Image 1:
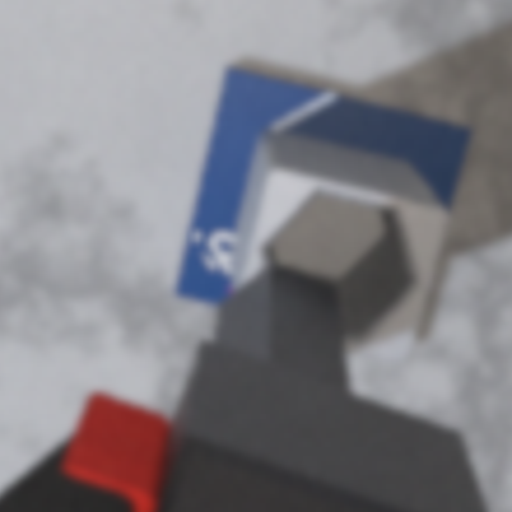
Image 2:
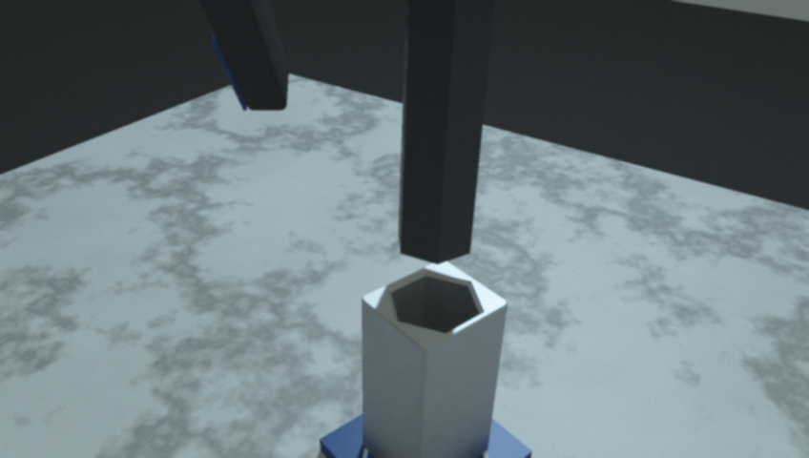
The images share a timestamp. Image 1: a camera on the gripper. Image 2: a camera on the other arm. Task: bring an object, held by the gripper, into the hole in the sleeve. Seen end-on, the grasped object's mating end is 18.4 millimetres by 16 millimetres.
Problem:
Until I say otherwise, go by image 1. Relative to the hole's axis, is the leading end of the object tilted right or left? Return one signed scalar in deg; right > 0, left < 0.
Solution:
2
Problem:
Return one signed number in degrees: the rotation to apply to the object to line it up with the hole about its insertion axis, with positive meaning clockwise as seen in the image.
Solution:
-7
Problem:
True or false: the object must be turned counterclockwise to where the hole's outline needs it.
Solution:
True
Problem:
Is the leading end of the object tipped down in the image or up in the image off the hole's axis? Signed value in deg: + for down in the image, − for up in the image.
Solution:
-1
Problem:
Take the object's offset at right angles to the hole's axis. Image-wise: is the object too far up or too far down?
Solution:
Too far down
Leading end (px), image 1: (282, 327)
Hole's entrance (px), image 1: (340, 268)
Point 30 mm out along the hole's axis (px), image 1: (356, 313)
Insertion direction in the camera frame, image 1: [-0.03, -0.32, 0.95]
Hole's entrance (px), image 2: (434, 299)
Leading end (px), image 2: (433, 243)
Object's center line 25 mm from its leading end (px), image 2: (439, 143)
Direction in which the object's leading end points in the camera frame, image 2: [-0.03, 0.87, 0.50]
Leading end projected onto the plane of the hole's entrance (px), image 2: (431, 272)
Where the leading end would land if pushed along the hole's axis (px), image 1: (280, 314)
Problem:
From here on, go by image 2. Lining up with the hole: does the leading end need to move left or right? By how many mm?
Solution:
1.1 mm right
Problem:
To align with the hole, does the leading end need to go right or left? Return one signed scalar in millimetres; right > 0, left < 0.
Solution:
1.1
